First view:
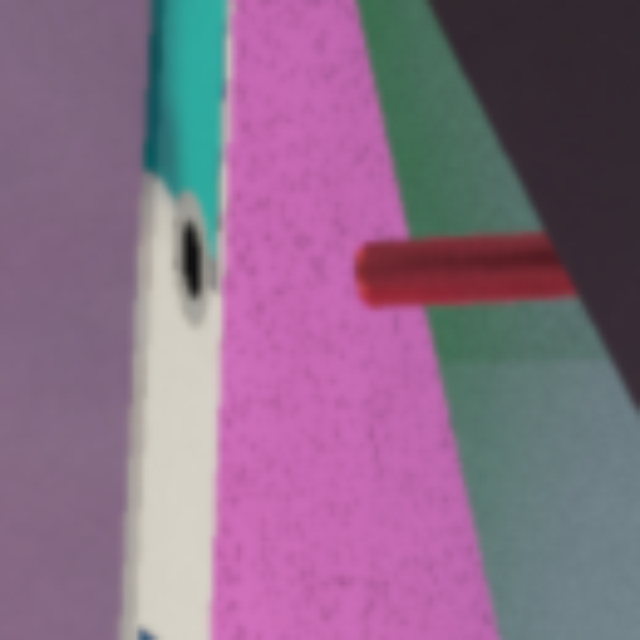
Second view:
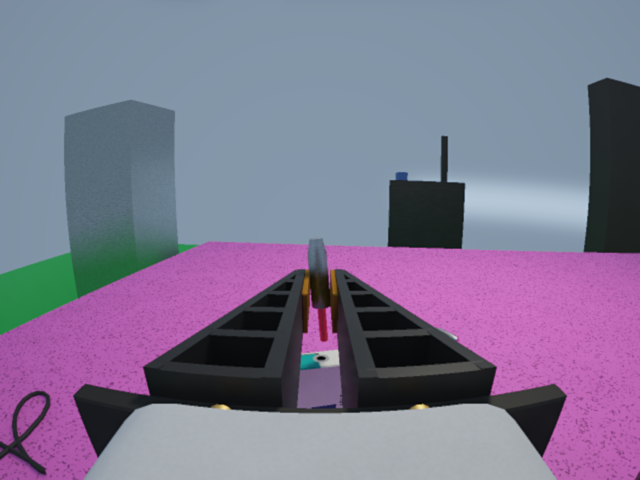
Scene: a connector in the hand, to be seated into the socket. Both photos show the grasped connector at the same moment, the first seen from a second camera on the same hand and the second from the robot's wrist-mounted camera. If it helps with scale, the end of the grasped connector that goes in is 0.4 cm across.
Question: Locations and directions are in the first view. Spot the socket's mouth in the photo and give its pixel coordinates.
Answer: (191,259)
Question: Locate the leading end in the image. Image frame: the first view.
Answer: (357,275)
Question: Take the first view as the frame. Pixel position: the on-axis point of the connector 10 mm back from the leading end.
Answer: (529,266)
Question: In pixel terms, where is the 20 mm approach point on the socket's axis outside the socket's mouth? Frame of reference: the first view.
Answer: (531,252)
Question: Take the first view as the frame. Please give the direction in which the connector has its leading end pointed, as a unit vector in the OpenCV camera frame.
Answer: [-0.99, 0.07, -0.10]
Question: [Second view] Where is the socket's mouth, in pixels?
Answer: (321,358)
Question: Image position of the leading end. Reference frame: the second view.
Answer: (324,340)
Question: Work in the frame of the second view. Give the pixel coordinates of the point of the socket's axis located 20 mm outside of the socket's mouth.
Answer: (321,321)
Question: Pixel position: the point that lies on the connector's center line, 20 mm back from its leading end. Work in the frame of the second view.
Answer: (321,301)
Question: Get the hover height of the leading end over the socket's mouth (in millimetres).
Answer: 9.8 mm
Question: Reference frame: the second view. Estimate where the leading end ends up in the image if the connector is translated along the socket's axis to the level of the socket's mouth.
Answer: (324,358)
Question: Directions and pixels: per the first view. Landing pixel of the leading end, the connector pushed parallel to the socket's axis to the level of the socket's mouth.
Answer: (188,279)
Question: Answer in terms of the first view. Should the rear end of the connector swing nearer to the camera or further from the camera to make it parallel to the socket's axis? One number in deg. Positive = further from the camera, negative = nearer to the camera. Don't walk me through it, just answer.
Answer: -5
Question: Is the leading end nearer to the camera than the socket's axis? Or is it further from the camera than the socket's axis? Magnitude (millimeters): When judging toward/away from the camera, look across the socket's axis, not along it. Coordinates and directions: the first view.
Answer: nearer, 0.9 mm
